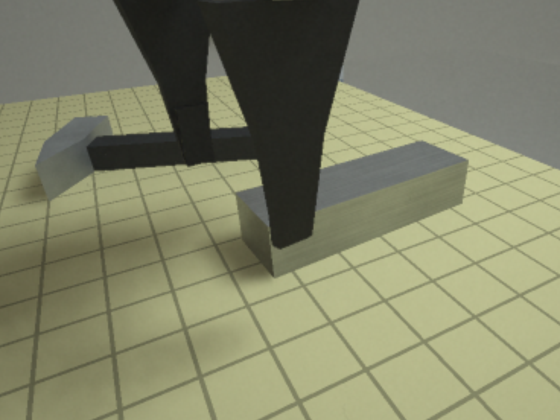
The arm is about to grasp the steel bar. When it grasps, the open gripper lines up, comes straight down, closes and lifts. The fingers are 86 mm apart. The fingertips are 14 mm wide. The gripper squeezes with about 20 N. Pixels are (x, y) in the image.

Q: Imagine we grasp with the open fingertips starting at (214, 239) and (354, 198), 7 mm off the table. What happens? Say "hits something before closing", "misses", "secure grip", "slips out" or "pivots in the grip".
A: hits something before closing
